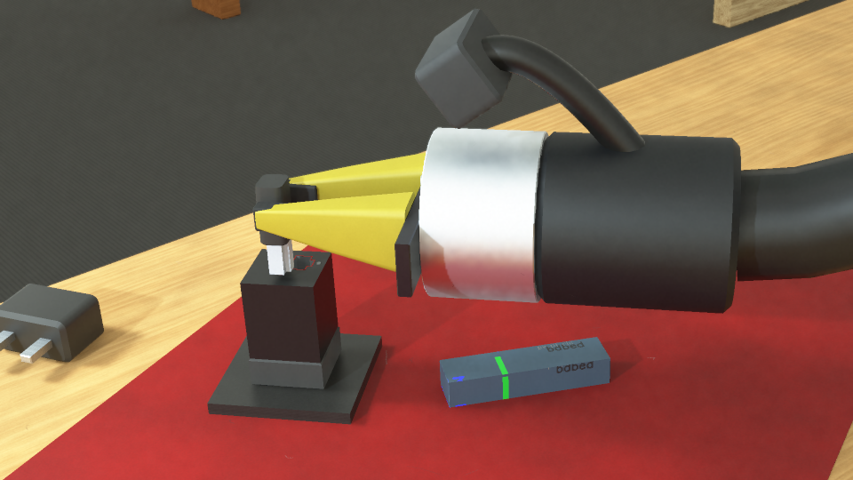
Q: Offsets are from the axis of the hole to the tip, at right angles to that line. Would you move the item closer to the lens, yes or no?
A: No

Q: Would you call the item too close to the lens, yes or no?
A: Yes

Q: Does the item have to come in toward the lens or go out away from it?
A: out

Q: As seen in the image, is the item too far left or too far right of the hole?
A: Too far left

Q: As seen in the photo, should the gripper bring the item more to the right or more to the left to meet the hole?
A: It should bring it more to the right.
